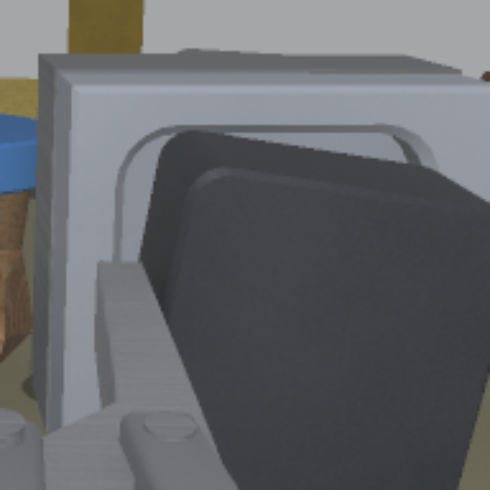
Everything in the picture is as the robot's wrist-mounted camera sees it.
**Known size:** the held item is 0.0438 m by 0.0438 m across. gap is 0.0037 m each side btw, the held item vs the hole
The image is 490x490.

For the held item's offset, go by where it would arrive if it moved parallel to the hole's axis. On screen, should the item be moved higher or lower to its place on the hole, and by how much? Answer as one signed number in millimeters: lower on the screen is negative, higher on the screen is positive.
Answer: -5 mm
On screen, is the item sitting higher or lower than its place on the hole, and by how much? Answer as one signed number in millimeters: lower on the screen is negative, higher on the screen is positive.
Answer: +5 mm
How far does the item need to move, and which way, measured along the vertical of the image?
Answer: 5 mm toward the bottom
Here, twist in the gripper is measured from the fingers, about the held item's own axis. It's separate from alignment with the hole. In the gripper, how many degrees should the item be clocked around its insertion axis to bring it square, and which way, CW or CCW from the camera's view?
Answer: 8° CCW
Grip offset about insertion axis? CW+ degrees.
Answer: +8°
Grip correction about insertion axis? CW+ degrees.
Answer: -8°
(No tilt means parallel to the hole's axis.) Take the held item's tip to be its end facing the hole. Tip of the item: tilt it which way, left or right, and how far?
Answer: 5° to the left
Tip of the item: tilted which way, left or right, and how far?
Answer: 5° to the right
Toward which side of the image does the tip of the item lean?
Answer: Right
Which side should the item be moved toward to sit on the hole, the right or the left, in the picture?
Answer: right
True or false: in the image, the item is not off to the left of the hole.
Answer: False
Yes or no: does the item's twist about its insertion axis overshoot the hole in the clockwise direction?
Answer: Yes
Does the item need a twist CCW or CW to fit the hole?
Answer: It needs an 8° twist CCW.
